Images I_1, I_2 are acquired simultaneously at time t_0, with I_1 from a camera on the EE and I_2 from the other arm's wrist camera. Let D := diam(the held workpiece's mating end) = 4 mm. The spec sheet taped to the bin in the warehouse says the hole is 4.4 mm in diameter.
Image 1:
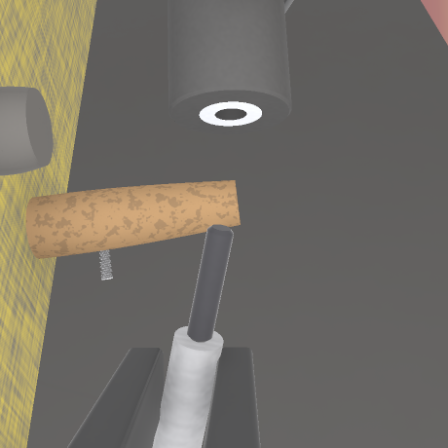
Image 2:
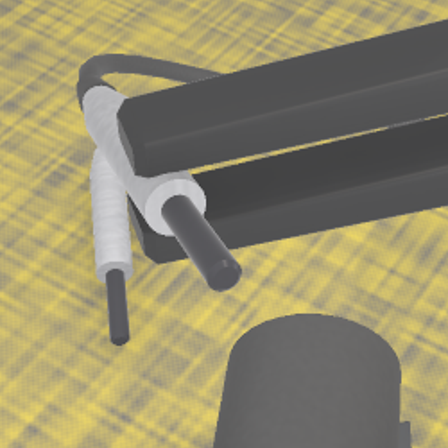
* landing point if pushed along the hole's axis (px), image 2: x=206, y=378
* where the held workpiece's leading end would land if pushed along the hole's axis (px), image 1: x=218, y=141
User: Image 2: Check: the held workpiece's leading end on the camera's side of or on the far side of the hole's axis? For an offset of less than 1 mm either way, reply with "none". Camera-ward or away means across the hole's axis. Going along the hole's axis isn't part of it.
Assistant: far side
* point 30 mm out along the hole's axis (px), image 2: x=335, y=166
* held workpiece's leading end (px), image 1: x=221, y=227
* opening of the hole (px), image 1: x=230, y=114
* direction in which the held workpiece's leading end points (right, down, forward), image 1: [0.21, -0.96, -0.19]
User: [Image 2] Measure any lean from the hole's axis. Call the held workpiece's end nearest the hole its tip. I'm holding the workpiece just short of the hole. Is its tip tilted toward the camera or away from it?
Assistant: Toward the camera.
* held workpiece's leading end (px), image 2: x=226, y=278
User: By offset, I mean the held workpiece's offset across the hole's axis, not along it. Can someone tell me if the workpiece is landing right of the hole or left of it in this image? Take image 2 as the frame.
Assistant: It's landing left of it.
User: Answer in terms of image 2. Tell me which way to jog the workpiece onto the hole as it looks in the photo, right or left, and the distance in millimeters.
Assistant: Right, 10.4 millimeters
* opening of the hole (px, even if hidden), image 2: x=315, y=368
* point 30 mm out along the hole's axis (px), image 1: x=240, y=339
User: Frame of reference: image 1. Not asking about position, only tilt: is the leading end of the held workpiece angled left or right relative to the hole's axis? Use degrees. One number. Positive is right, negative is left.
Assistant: +13
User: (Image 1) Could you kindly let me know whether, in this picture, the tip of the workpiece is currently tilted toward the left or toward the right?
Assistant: The tip is tilted toward the right.
